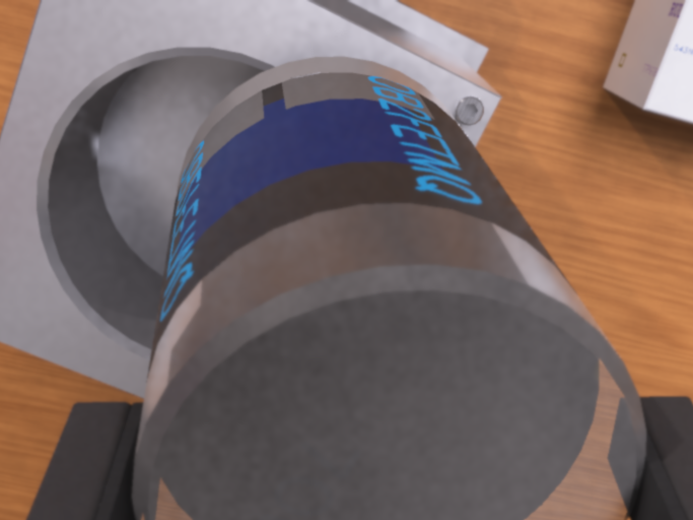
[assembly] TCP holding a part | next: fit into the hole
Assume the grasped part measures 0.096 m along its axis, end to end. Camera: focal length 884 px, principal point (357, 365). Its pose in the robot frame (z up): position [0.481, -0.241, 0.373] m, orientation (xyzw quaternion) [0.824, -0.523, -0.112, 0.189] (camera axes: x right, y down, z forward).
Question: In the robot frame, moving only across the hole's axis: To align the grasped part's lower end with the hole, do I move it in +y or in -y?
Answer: +y
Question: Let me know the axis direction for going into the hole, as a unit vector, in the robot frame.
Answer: [0.00, 0.00, -1.00]
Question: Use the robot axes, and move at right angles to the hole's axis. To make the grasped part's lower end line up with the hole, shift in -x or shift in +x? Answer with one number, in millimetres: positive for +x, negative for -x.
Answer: -19.3
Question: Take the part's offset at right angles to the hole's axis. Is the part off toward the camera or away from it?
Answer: toward
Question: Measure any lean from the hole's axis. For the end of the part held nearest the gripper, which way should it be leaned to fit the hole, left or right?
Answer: left
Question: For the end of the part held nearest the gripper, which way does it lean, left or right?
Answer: right
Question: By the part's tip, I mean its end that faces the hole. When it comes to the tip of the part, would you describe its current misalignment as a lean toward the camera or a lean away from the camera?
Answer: Toward
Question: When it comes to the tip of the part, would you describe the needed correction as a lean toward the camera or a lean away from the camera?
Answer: Away
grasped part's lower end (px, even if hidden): (329, 208)
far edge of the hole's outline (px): (170, 360)
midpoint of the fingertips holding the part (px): (382, 430)
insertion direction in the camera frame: [-0.01, -0.43, 0.90]
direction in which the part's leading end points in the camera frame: [-0.11, -0.53, 0.84]
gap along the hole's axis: 15.0 mm
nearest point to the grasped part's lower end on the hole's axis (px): (196, 243)
